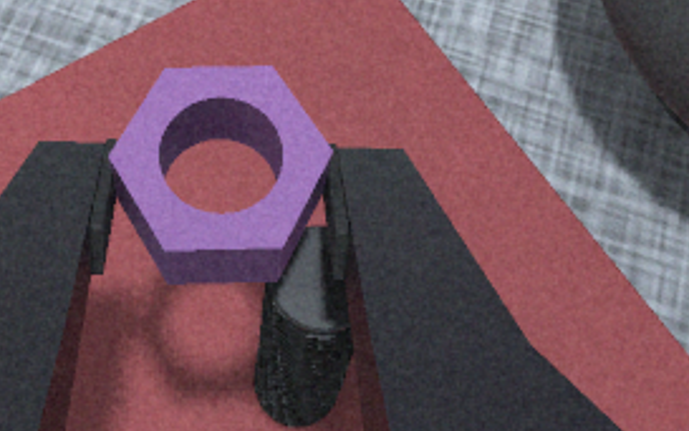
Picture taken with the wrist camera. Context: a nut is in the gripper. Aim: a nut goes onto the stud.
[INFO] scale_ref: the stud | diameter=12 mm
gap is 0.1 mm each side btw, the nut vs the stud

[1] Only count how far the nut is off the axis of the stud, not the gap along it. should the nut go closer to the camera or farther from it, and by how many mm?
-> closer to the camera, 5.2 mm

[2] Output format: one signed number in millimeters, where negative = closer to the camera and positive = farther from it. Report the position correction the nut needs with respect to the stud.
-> -5.2

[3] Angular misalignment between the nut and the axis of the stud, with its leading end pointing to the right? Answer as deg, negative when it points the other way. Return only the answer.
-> 0

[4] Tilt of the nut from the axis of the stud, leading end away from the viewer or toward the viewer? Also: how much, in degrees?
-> 0 deg
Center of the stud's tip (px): (322, 276)
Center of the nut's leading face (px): (220, 193)
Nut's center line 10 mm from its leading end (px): (221, 154)
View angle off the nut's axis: 22 deg
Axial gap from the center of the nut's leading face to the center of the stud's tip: 6.1 mm
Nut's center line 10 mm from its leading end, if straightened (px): (221, 154)
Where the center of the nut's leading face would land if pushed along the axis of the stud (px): (219, 214)
